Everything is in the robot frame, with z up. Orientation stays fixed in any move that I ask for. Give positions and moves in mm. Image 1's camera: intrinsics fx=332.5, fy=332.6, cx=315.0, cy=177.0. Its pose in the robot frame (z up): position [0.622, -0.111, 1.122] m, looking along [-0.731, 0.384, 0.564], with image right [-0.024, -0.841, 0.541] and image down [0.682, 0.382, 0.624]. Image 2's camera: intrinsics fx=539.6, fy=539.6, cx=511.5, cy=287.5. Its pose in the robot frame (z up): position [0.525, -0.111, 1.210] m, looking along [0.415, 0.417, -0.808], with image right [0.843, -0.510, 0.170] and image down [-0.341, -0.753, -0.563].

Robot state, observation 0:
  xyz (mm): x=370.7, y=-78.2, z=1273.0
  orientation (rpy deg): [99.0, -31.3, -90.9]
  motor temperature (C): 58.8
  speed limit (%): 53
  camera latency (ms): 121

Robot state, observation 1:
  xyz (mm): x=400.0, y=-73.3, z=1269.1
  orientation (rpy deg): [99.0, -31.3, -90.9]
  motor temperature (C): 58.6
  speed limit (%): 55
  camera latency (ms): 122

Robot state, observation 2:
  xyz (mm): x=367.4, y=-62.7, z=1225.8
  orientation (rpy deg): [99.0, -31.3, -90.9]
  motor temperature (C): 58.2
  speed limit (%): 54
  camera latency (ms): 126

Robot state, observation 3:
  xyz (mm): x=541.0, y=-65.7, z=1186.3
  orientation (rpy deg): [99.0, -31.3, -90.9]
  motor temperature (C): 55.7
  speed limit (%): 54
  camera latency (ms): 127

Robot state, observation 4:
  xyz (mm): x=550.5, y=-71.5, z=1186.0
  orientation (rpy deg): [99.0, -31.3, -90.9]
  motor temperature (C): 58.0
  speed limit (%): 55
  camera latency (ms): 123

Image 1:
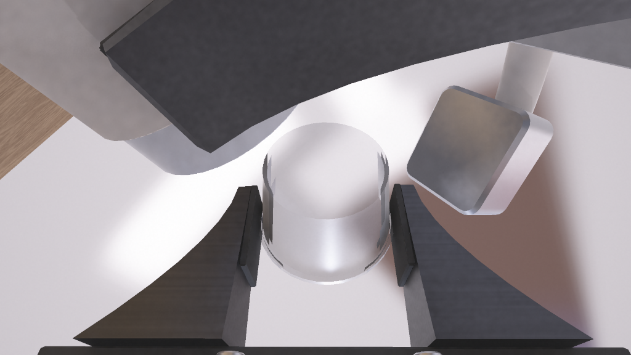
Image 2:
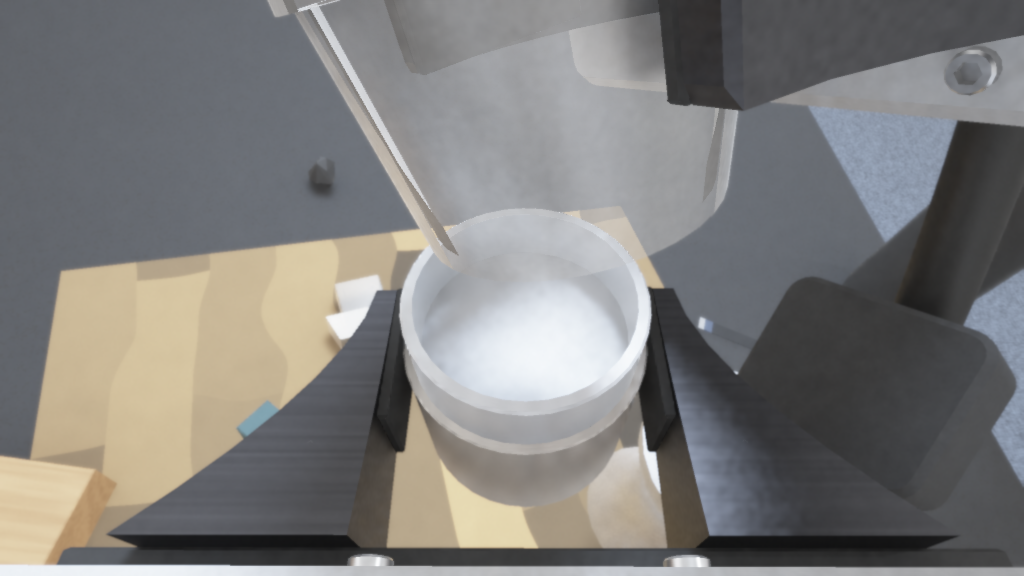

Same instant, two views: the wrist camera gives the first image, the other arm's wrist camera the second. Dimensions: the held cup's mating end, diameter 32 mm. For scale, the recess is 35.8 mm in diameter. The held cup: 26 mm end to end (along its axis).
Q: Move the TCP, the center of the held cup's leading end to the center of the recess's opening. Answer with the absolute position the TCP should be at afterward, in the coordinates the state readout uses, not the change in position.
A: x=554.1, y=-66.6, z=1157.4
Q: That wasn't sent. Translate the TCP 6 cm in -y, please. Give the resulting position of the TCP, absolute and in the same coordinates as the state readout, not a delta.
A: x=550.5, y=-131.5, z=1186.0
